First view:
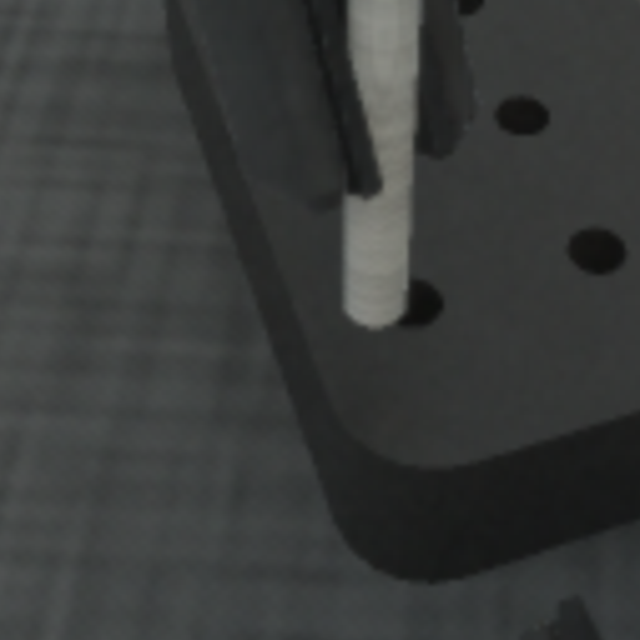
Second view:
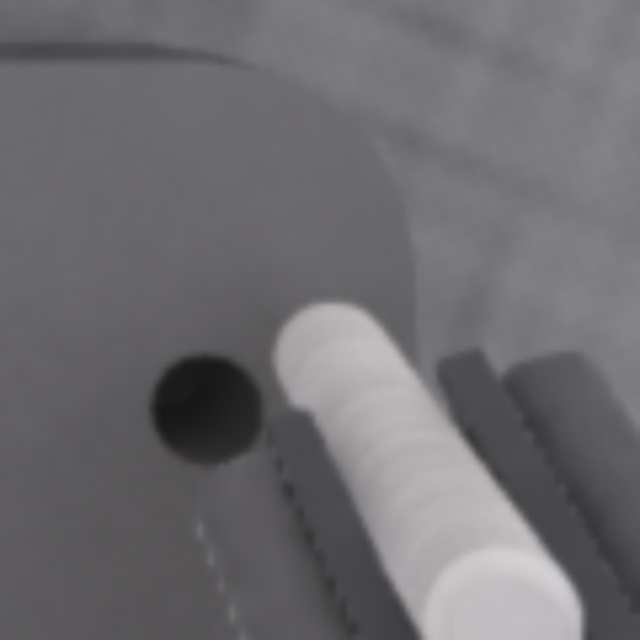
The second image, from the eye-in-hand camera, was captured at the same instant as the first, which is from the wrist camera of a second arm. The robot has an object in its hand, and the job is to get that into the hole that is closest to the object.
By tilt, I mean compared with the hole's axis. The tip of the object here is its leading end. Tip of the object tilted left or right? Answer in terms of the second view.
Right
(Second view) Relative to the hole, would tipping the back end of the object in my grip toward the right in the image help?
Yes
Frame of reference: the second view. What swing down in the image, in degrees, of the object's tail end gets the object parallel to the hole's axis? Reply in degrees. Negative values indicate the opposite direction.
-6
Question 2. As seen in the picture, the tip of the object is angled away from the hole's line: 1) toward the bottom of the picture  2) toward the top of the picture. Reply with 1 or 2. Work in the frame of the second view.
2
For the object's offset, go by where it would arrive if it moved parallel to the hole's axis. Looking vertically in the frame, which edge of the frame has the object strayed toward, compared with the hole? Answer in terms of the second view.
The top edge
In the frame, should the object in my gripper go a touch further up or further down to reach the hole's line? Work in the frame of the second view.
down
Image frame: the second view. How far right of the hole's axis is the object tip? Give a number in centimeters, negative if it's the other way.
0.42
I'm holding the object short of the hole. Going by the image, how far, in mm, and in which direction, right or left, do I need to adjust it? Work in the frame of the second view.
4.2 mm, left
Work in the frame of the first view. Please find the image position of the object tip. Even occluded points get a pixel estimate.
[375, 309]
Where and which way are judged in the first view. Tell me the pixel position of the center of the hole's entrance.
[412, 303]
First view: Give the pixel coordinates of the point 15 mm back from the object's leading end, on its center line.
[379, 163]
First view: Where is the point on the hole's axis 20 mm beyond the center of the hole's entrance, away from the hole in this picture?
[417, 135]
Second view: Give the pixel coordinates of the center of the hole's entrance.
[207, 410]
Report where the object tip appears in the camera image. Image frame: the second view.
[330, 355]
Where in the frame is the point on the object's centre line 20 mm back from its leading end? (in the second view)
[424, 501]
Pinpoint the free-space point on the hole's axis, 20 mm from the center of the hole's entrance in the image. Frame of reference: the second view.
[303, 504]
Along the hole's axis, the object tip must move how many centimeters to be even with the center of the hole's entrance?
0.52 cm
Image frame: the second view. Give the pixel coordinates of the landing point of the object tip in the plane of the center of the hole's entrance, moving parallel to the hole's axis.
[304, 336]
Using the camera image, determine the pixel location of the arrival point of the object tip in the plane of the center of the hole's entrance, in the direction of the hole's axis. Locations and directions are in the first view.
[374, 349]
